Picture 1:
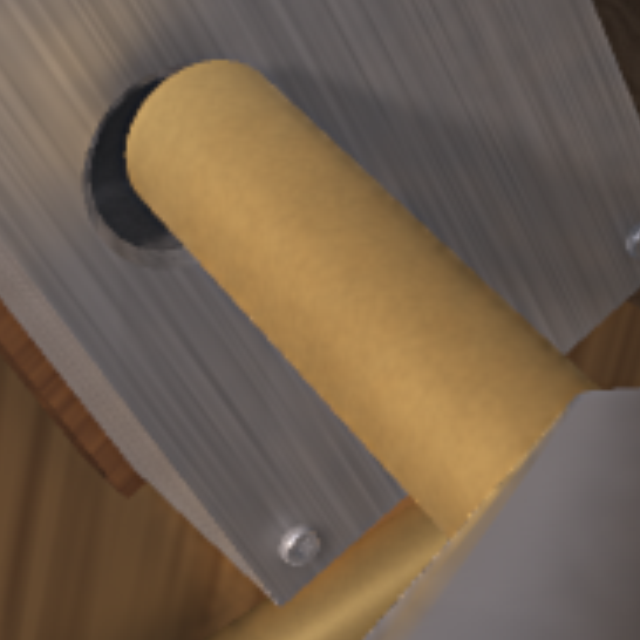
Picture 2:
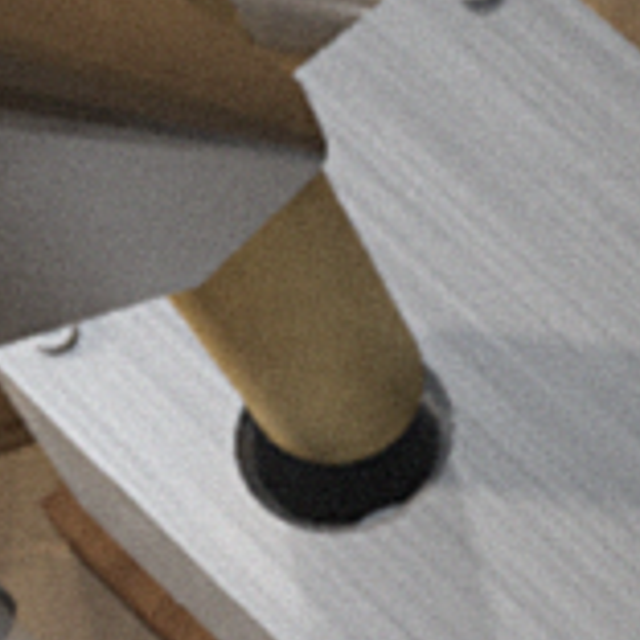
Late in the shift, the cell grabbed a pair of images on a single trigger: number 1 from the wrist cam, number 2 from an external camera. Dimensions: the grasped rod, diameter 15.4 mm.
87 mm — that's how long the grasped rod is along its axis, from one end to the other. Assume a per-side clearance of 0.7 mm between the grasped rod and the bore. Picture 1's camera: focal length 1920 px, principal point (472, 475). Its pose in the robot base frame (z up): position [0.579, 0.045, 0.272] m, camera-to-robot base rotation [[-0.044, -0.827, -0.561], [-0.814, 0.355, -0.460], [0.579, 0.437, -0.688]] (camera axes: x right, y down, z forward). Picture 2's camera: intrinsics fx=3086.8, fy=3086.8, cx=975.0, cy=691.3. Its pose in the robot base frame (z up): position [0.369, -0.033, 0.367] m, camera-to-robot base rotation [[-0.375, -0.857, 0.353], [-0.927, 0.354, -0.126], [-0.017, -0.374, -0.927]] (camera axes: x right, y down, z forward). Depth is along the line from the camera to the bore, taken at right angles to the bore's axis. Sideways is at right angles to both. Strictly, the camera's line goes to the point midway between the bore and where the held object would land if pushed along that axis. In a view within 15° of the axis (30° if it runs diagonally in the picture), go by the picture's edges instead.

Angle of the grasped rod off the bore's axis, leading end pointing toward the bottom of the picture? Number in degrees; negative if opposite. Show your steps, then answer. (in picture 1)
Leading end at (205, 140)
50 mm back along its center line: (515, 454)
If it were straight, that would be at (545, 362)
The difference has a component of 93.6 px toward the bottom of the picture
At about 13.91 px/mm, that's 93.6 / 13.91 = 6.7 mm
Its rear end leans asin(6.7 / 50) = 8° that way, so its leading end points toward the top of the picture
Answer: -8

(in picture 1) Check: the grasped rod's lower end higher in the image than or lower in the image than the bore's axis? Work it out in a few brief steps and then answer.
Leading end at (205, 140), bore at (181, 169)
Gap along the axis ≈ 3.3 mm
Pushed straight in, it lands at (187, 128)
Its miss has a component of 37.1 px toward the top of the picture
Scale that way ≈ 11.06 px/mm
Offset = 37.1 / 11.06 = 3.4 mm
Answer: Higher

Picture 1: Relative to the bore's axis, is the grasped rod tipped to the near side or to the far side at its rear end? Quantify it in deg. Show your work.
Leading end at (205, 140)
50 mm back along its center line: (515, 454)
If it were straight, that would be at (545, 362)
The difference has a component of 32.4 px to the far side
At about 9.52 px/mm, that's 32.4 / 9.52 = 3.4 mm
Its rear end leans asin(3.4 / 50) = 4° that way, so its leading end points to the near side
Answer: 4° to the far side

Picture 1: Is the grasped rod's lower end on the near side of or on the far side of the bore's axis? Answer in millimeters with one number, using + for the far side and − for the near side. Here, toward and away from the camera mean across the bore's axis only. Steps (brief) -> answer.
Picture 1: leading end at (205, 140), bore at (181, 169)
Picture 2: leading end at (336, 378), bore at (344, 434)
Let g be the gap along the axis, d the offset away from picture 1's camera, and s the offset downward in picture 1
s ≈ -3.4 mm
In picture 1 it looks 0.3 mm out along the axis: 0.56 g + 0.83 d + 0.01 s = 0.3
In picture 2 it looks 4.7 mm out along the axis: 0.49 g - 0.67 d - 0.56 s = 4.7
Solving: g = 3.3 mm, d = -1.8 mm
Answer: -1.8

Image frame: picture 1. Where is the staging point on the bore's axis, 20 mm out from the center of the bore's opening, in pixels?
(294, 247)

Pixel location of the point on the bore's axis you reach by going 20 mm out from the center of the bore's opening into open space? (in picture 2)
(293, 324)

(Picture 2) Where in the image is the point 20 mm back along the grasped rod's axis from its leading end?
(285, 297)

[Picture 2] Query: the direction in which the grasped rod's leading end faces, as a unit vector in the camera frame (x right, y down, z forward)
[0.01, 0.23, 0.97]

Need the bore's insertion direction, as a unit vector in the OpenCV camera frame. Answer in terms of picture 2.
[0.02, 0.37, 0.93]

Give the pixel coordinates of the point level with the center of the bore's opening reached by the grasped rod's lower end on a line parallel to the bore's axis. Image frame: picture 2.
(344, 396)

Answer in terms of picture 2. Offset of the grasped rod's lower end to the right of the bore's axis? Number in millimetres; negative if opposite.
1.4
